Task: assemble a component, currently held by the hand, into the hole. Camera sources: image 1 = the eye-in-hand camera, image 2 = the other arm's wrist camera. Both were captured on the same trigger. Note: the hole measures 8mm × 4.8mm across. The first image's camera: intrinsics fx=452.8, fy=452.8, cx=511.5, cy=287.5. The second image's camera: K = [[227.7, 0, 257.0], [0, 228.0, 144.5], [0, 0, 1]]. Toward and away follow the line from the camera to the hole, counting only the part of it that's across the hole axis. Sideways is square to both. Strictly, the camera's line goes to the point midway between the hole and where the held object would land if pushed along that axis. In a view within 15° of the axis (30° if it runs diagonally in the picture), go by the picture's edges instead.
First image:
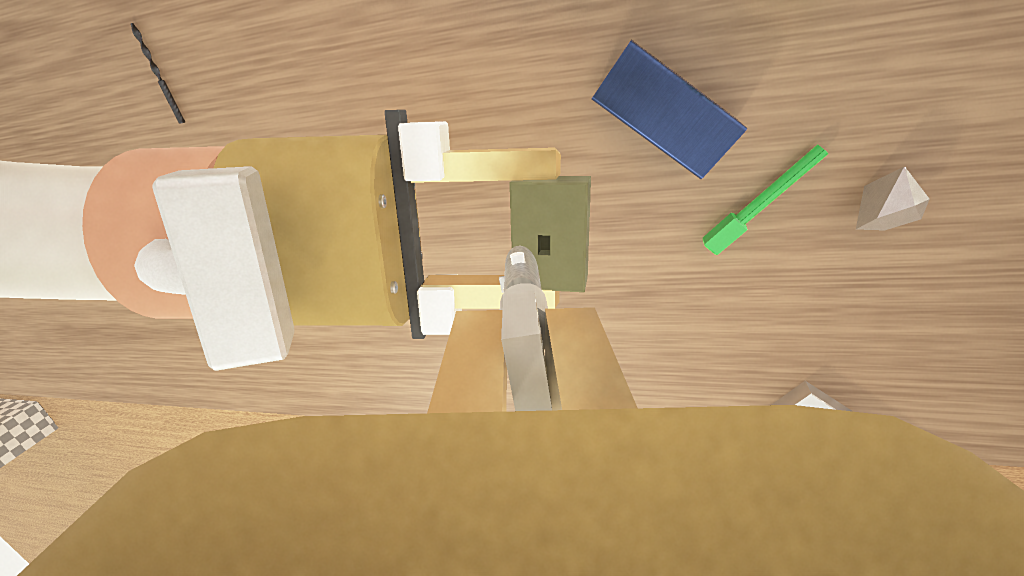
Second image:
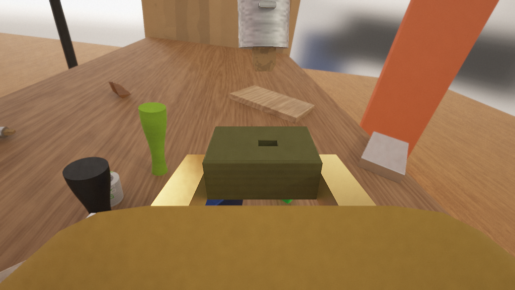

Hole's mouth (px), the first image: [543, 245]
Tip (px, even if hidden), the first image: [521, 262]
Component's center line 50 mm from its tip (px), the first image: [525, 329]
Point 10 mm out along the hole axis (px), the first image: [539, 252]
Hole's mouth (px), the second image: [267, 142]
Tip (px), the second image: [263, 71]
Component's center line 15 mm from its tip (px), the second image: [263, 20]
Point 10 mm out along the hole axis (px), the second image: [268, 120]
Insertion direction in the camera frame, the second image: [0.00, 0.86, 0.51]
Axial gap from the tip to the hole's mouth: 29 mm
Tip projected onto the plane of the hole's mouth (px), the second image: [262, 146]
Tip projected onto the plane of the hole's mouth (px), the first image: [536, 239]
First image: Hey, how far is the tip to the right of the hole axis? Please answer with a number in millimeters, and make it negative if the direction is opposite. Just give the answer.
-4
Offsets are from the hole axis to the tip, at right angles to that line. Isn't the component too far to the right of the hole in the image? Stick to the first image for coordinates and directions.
No
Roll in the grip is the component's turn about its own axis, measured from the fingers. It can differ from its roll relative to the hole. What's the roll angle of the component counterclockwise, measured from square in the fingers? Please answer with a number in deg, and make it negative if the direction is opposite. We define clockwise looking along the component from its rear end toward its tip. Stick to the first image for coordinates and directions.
8
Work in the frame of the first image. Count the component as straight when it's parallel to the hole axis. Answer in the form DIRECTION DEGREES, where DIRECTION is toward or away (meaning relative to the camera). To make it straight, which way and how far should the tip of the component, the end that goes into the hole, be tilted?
toward 7
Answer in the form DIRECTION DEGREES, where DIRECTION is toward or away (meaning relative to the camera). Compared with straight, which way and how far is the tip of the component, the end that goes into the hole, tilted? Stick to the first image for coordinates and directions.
away 7
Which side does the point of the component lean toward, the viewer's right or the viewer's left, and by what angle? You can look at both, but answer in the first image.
The viewer's left, 11°
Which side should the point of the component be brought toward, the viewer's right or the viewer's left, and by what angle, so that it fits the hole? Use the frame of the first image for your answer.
The viewer's right, 11°
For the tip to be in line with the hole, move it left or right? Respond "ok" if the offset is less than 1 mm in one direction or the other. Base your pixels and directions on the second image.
Right
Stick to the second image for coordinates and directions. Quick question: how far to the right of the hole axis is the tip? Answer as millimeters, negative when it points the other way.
-2
